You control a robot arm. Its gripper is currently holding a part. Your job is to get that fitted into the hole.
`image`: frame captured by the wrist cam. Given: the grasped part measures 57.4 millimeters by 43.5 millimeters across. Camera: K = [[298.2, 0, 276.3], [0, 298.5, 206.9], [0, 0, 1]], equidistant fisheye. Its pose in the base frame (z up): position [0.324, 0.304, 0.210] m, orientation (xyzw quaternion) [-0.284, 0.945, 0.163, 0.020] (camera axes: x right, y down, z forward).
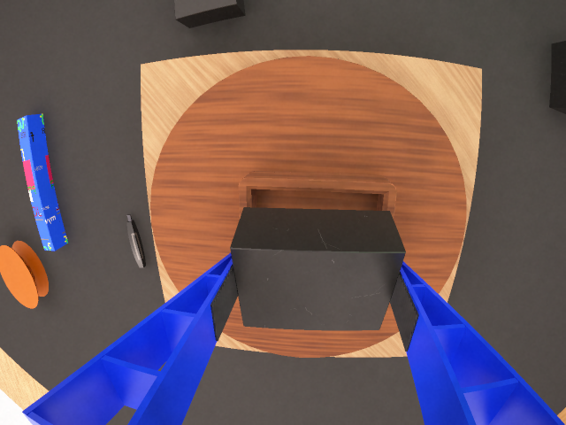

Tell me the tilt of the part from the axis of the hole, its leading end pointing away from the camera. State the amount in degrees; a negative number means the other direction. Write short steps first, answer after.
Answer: If it were straight, the part would be seen about 26° from end-on
It's seen about 40° from end-on
Its back end leans 40 - 26 = 14° farther from the camera, so its leading end points closer to the camera
=> -14

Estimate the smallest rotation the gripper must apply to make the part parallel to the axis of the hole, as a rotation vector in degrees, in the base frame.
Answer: [11, 10, 0]

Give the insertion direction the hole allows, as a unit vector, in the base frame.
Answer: [0.00, 0.00, -1.00]

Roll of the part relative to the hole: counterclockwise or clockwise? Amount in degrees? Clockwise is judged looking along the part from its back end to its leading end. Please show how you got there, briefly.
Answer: Across its leading end, its midline runs from [248, 249] to [380, 252]
Matched to the hole, that would run from [248, 249] to [380, 252]
So it's rolled about 0°
=> 0°

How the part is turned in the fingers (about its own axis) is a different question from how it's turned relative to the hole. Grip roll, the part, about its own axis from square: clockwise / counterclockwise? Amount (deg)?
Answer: 0°

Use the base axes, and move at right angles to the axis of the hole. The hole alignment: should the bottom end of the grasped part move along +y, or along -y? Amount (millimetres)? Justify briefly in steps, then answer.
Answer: Move right ≈ 0.1 mm, along [-0.83, -0.55, 0.00]
Move farther from the camera ≈ 2.6 mm, along [-0.55, 0.83, 0.00]
y: 0.1 × -0.55 + 2.6 × 0.83 = 2.1 mm
=> 2.1 mm +y

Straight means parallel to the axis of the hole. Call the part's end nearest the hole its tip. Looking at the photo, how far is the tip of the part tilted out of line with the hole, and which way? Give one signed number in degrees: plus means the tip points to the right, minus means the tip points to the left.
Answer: -2°

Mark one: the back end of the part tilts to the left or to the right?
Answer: right

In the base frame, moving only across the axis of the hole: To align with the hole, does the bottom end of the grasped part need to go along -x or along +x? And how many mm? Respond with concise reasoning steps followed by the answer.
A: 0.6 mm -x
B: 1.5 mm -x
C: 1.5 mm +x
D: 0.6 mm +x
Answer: Move right ≈ 0.1 mm, along [-0.83, -0.55, 0.00]
Move farther from the camera ≈ 2.6 mm, along [-0.55, 0.83, 0.00]
x: 0.1 × -0.83 + 2.6 × -0.55 = -1.5 mm
=> B

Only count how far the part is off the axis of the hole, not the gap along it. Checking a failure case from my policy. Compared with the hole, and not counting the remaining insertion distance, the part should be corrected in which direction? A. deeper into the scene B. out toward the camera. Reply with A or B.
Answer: A

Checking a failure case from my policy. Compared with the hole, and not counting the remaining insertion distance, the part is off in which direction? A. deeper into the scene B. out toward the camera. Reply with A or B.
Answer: B

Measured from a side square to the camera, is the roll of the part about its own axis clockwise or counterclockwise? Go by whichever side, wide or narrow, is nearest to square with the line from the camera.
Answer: clockwise

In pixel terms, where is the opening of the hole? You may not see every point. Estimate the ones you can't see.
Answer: [315, 241]

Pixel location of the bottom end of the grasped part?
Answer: [315, 251]

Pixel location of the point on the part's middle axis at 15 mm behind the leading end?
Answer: [315, 276]

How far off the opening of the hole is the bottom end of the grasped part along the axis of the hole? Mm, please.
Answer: 17.0 mm

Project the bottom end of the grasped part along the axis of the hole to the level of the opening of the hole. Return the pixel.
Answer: [315, 236]

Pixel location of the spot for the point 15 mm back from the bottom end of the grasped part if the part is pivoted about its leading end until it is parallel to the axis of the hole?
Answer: [314, 269]
